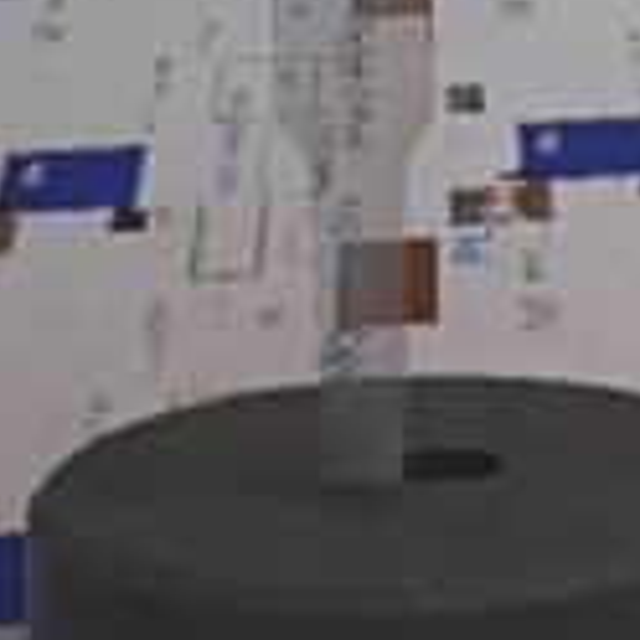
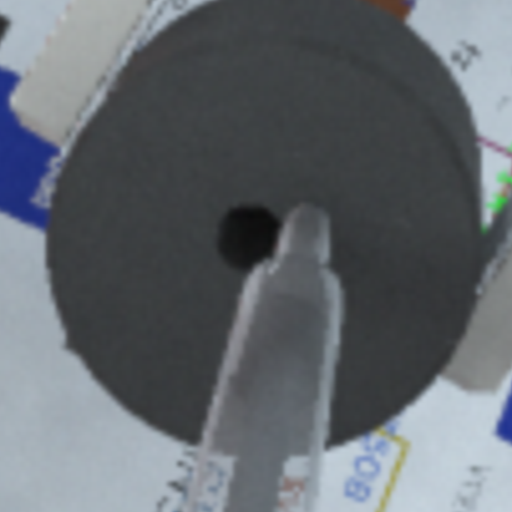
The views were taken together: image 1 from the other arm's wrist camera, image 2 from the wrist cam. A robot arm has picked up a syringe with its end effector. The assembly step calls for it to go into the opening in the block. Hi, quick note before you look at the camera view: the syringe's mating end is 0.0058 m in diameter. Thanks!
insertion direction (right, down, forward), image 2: [-0.02, -0.10, 1.00]
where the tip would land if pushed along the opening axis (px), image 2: [308, 224]
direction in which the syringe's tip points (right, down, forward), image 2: [-0.04, -0.11, 0.99]
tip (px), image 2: [307, 227]
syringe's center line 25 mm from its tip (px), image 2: [289, 317]
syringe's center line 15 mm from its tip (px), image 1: [358, 219]
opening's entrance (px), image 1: [445, 464]
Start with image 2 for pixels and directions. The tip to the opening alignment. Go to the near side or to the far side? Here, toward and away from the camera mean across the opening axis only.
far side
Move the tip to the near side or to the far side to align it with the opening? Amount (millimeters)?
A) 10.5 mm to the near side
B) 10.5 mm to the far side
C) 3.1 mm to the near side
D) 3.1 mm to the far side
D
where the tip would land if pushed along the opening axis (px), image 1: [363, 486]
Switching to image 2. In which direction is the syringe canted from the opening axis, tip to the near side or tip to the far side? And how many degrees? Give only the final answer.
near side, 0.5 deg
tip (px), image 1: [363, 474]
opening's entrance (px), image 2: [250, 238]
